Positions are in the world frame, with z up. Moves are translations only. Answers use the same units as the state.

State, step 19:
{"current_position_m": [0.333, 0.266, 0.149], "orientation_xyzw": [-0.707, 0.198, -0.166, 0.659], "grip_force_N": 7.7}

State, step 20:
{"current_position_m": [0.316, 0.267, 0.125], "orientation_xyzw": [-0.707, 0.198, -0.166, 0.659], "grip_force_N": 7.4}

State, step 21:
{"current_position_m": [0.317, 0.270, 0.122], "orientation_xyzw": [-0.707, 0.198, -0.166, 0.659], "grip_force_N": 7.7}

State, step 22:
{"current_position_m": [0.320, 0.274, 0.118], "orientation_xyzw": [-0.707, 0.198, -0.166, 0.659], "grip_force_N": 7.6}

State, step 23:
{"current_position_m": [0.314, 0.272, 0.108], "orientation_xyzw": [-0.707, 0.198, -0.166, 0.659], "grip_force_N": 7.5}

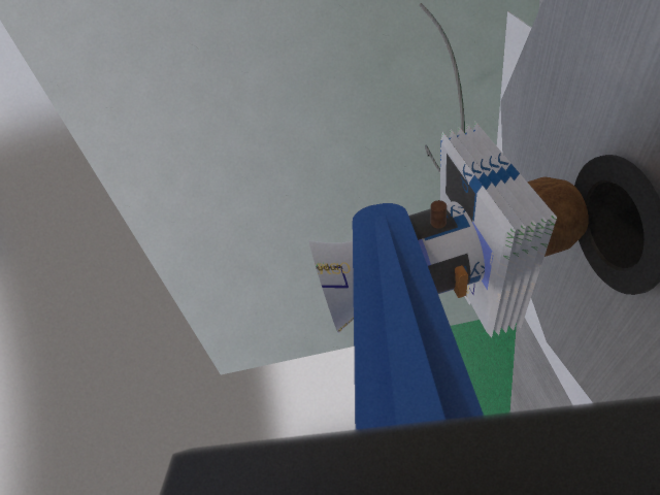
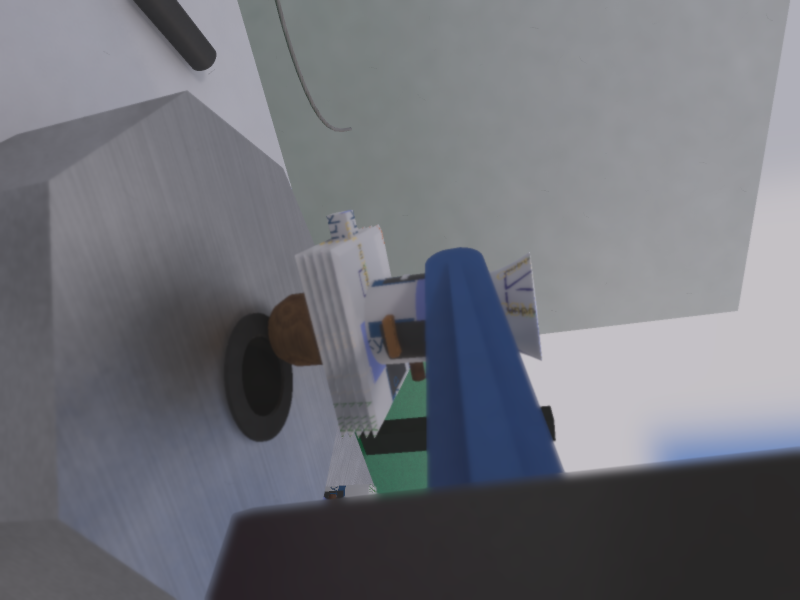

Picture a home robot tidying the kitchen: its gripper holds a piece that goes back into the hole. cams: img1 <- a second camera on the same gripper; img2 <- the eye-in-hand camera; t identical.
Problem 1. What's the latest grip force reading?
7.5 N
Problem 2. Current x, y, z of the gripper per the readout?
[0.314, 0.272, 0.108]
